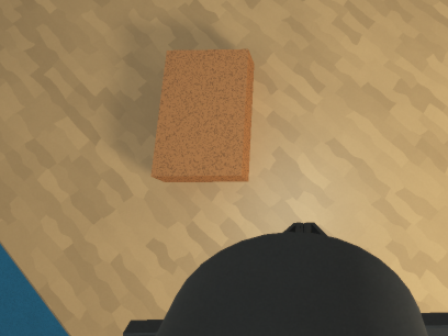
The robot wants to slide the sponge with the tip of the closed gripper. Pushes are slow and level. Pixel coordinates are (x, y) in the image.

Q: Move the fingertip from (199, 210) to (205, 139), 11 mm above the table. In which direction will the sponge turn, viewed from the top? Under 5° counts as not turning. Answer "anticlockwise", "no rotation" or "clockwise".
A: no rotation
